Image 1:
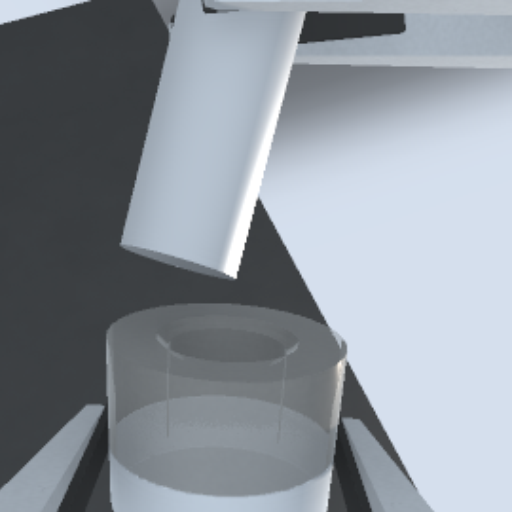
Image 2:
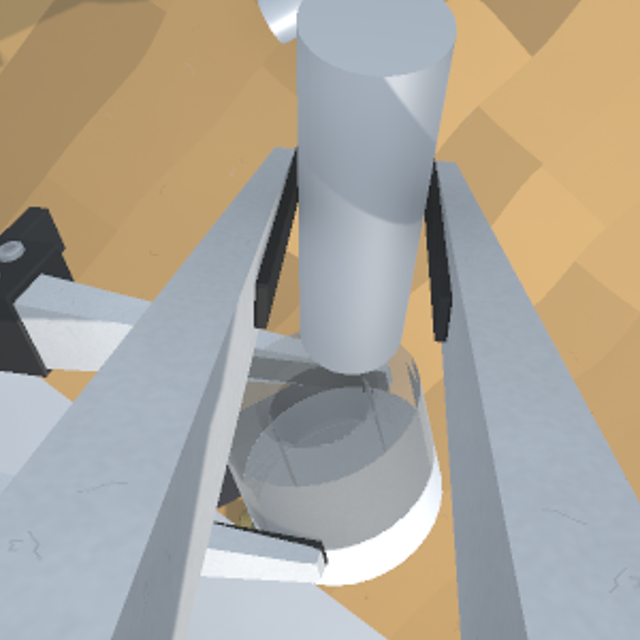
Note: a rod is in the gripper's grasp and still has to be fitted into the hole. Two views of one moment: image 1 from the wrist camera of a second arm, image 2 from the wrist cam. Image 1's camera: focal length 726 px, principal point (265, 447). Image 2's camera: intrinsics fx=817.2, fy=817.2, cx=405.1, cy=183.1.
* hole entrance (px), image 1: (228, 337)
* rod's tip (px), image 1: (178, 262)
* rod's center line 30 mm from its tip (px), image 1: (238, 25)
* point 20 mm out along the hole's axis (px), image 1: (236, 174)
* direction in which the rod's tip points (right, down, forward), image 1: [-0.27, 0.95, 0.13]
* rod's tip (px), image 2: (351, 327)
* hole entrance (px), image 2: (318, 397)
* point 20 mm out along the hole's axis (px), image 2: (286, 297)
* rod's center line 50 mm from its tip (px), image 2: (372, 81)
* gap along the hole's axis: 8.1 mm
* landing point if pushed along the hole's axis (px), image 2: (361, 365)
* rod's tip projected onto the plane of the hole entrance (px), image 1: (177, 322)
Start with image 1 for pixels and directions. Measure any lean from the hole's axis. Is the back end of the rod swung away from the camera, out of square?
Yes
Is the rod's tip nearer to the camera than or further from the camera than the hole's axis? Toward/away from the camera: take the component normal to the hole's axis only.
further
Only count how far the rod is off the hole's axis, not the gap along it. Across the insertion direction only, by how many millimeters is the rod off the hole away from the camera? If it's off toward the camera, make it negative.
+5.0 mm
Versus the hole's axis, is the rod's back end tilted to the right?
yes
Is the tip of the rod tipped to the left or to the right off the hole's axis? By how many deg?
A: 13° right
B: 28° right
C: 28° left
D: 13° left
D
